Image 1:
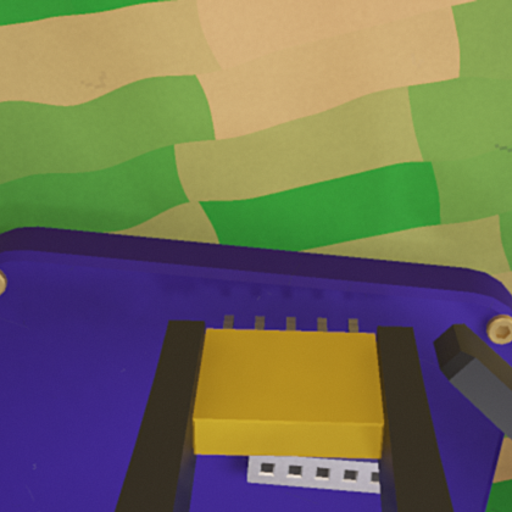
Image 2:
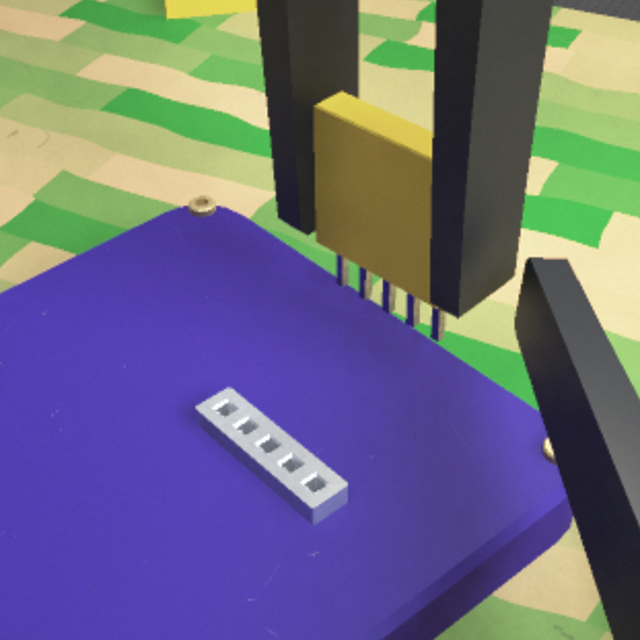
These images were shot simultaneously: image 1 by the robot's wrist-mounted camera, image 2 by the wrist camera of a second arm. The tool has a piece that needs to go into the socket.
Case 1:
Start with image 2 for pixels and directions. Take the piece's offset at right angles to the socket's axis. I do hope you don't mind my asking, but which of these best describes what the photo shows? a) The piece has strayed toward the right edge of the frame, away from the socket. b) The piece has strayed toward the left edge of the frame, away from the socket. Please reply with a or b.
a
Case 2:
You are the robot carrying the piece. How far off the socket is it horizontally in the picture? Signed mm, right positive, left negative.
+19 mm
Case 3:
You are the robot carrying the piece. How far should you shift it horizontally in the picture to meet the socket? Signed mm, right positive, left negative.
-19 mm
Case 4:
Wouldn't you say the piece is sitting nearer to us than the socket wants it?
No
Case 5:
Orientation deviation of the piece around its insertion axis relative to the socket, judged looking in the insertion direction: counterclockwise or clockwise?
counterclockwise
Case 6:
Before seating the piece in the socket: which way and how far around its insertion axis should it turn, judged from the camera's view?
clockwise 4°
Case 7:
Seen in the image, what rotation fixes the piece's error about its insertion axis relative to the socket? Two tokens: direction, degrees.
clockwise 4
